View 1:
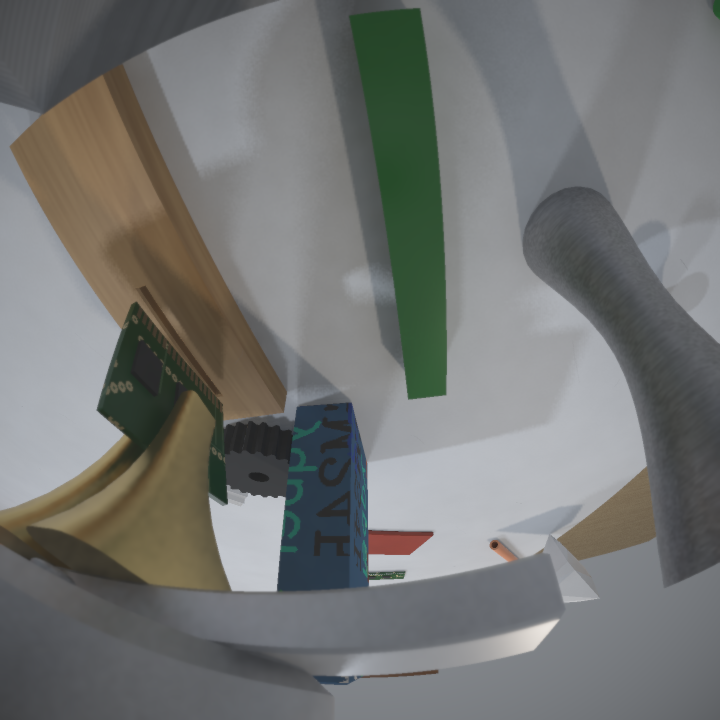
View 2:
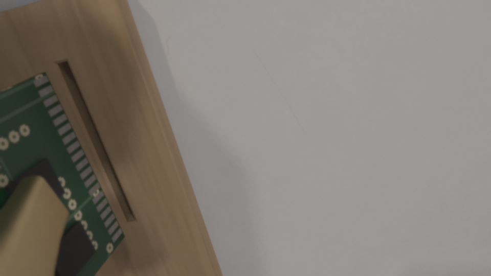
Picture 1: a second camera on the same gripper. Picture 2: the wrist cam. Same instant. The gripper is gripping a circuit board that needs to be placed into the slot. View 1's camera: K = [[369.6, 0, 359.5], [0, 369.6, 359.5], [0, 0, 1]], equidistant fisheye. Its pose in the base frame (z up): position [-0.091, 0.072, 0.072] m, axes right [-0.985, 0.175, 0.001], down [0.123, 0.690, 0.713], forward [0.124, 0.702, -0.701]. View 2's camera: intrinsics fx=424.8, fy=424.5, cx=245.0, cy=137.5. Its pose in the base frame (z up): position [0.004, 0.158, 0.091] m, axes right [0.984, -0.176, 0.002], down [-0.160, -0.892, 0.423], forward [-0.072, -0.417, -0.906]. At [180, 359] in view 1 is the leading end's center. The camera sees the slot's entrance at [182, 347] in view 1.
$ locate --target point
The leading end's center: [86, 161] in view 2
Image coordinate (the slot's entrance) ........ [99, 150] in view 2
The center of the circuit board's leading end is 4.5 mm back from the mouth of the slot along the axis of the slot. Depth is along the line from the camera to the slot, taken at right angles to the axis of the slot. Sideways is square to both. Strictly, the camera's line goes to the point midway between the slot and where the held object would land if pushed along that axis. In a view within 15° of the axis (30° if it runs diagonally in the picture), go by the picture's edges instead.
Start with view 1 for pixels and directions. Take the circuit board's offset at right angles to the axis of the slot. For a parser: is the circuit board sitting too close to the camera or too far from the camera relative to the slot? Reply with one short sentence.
It is too close to the camera.

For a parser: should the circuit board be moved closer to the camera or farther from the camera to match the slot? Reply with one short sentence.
It should be moved farther from the camera.

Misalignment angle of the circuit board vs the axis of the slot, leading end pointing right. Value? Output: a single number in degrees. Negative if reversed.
-11

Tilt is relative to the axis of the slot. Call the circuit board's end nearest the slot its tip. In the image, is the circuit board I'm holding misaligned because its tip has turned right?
No

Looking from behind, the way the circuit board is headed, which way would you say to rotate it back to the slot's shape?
Clockwise.

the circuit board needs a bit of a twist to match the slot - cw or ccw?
cw

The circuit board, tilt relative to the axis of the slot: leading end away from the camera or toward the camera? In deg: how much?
11° away

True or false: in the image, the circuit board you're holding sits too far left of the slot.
False

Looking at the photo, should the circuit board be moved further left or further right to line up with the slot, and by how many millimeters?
Further left, 0.9 mm
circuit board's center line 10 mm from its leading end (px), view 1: [177, 388]
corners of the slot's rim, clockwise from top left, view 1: [138, 289], [144, 286], [220, 395], [215, 396]
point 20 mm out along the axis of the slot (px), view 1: [155, 409]
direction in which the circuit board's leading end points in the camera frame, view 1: [-0.27, -0.66, 0.71]
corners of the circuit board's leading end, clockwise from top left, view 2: [40, 73], [46, 71], [125, 235], [119, 236]
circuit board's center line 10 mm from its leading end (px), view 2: [54, 187]
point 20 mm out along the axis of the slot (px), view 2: [63, 201]
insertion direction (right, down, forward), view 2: [0.00, -0.42, 0.91]
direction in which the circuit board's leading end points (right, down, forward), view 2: [0.26, -0.45, 0.85]
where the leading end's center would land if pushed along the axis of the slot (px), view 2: [93, 151]
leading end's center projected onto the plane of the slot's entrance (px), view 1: [186, 347]
